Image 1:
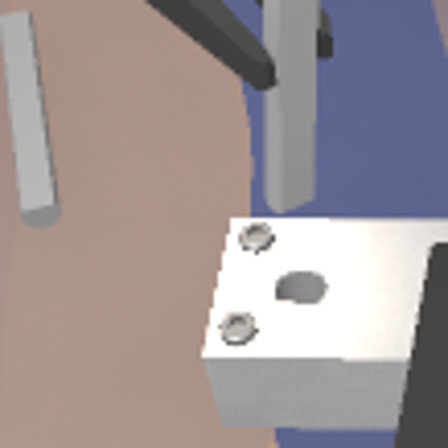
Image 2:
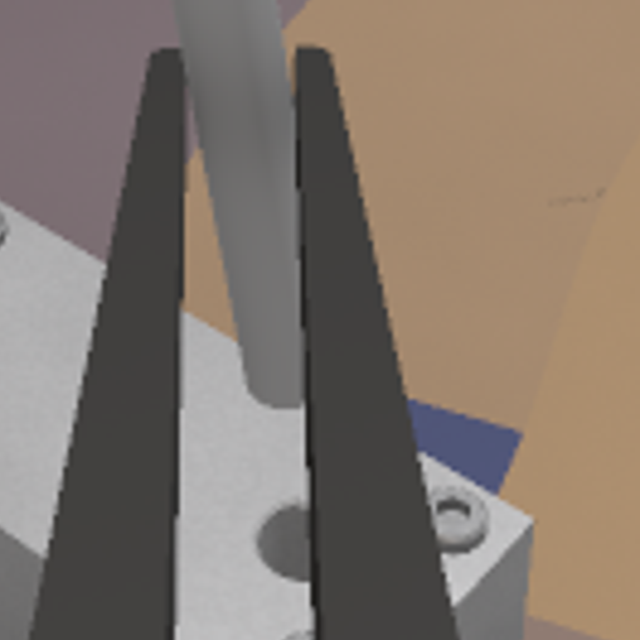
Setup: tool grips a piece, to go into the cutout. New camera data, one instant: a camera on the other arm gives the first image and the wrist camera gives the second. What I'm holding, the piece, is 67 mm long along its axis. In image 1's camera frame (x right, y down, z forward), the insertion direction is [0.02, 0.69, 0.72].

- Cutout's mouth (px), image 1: (300, 288)
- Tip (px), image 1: (289, 198)
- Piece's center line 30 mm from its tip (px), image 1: (290, 58)
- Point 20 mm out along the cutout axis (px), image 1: (286, 214)
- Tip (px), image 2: (291, 375)
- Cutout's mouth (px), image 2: (306, 538)
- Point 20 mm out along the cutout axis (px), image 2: (308, 387)
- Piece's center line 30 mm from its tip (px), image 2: (242, 104)
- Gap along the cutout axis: 0.0222 m
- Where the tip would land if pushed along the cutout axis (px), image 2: (290, 545)
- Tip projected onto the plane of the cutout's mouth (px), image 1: (305, 282)
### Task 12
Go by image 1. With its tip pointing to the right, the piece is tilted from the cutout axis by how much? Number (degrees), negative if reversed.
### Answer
-8
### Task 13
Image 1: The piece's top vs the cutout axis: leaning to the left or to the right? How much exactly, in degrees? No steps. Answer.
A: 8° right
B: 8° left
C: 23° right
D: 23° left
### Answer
A
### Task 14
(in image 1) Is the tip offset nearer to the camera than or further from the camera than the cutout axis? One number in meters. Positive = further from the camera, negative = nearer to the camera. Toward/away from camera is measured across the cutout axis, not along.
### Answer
0.0013
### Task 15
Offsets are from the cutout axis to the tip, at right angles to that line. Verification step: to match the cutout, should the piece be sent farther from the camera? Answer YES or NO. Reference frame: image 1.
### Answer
NO
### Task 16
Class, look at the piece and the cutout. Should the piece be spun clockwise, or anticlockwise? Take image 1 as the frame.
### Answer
clockwise
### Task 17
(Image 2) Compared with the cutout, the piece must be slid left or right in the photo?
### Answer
Right
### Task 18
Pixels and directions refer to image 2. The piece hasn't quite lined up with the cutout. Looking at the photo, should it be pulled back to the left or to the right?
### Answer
It should be pulled back to the right.
